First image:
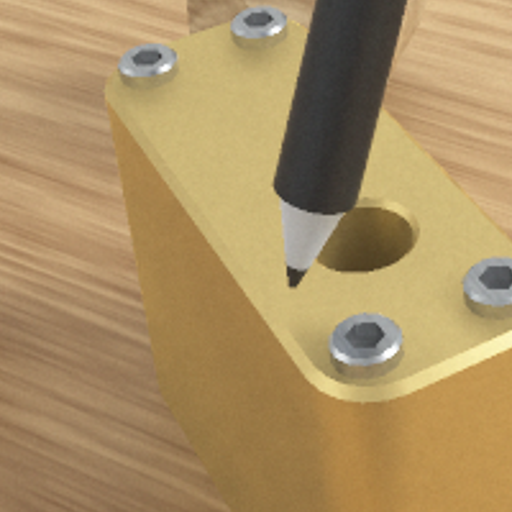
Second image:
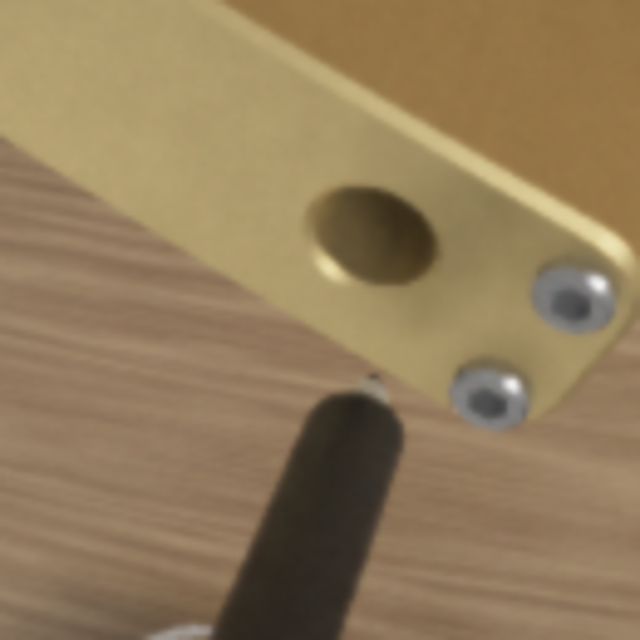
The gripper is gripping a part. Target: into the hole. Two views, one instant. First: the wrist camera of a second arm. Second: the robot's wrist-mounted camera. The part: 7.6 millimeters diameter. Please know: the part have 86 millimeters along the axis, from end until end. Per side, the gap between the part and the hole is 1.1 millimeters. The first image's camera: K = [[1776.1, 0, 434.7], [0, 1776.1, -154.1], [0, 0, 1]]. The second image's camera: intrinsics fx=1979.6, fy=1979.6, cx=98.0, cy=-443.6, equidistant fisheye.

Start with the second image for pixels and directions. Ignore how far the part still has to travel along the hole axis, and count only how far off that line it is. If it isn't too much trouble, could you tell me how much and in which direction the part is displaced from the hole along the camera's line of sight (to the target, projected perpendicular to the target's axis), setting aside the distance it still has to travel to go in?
10.5 mm away from the camera
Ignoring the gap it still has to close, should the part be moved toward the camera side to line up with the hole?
Yes
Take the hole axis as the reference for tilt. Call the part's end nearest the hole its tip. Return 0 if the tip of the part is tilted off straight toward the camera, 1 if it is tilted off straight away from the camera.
1
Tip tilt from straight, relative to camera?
19° away from the camera.
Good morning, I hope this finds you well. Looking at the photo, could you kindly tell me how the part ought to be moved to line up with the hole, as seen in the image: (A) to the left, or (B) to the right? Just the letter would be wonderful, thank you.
A
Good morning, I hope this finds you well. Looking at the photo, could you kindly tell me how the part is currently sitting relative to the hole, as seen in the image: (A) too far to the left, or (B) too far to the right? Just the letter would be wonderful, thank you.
B
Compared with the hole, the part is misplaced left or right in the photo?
Right
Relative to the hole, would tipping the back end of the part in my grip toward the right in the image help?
No
